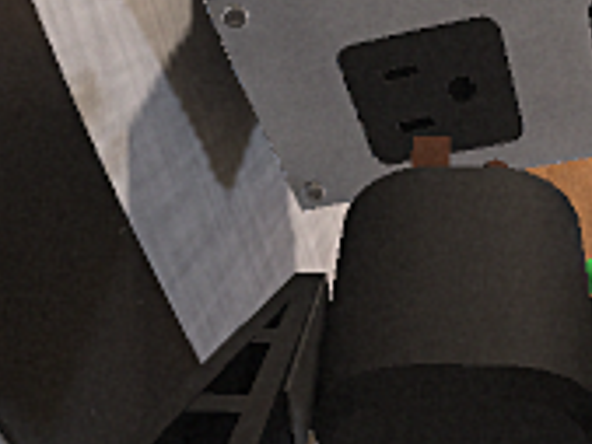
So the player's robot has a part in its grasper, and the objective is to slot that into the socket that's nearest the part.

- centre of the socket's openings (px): [432, 95]
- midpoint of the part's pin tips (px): [462, 168]
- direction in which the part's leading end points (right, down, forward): [0.01, -0.73, 0.68]
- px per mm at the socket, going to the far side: 4.2
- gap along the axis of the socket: 25 mm
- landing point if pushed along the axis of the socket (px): [462, 94]
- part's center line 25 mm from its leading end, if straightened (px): [461, 267]
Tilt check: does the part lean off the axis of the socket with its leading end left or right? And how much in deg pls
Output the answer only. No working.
0°
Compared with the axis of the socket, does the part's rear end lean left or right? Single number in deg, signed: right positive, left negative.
0
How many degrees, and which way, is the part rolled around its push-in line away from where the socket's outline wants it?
14° clockwise.
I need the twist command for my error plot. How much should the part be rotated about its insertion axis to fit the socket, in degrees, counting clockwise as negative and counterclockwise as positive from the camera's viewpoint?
14°
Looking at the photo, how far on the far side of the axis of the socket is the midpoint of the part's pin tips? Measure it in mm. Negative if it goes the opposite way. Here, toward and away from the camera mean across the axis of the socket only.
0
